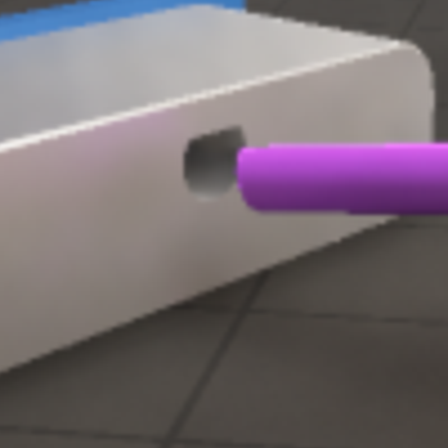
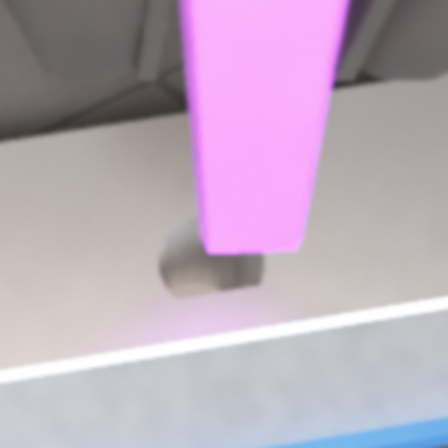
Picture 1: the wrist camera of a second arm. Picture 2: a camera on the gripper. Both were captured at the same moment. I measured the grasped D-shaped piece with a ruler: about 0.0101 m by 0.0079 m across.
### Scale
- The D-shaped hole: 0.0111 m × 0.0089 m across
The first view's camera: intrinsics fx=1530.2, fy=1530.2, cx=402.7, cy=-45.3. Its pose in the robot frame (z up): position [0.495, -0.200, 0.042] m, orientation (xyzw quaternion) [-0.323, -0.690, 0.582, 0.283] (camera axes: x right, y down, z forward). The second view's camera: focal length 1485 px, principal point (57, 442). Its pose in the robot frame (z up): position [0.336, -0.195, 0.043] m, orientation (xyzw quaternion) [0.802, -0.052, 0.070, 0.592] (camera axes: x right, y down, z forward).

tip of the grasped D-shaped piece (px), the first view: (257, 170)
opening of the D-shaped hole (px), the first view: (215, 157)
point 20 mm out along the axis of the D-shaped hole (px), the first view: (331, 189)
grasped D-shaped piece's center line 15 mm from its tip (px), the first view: (359, 170)
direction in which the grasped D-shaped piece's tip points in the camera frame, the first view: [-0.85, 0.07, 0.52]
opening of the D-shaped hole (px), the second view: (211, 262)
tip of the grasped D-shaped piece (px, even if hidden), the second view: (251, 224)
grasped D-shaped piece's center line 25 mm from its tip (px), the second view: (255, 147)
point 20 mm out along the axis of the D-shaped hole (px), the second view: (233, 173)
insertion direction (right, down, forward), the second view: [0.00, 0.29, 0.96]
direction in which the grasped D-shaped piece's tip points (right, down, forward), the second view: [0.12, 0.10, 0.99]
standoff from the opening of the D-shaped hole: 10.3 mm
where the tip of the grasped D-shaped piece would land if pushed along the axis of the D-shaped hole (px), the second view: (238, 267)
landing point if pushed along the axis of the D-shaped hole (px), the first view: (199, 154)
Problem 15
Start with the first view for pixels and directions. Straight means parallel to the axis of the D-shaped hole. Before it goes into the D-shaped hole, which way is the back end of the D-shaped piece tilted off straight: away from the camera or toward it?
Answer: The back end is tilted 4.0° away from the camera.
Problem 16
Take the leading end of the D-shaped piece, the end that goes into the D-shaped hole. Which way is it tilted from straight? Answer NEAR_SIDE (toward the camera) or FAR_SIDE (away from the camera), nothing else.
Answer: NEAR_SIDE
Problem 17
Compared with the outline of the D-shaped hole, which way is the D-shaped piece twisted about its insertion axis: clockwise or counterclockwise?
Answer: It's twisted clockwise.
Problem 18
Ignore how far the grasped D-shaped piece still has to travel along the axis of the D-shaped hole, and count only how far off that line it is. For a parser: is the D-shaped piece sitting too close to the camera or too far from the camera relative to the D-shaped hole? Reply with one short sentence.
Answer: It is too close to the camera.
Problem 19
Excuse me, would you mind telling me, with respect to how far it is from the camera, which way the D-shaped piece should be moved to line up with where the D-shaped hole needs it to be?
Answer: Farther from the camera
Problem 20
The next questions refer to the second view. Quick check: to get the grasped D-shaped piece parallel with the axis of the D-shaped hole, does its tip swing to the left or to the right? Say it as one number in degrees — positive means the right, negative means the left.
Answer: -3.5
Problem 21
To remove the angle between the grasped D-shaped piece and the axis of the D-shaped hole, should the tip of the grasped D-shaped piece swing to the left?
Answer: yes
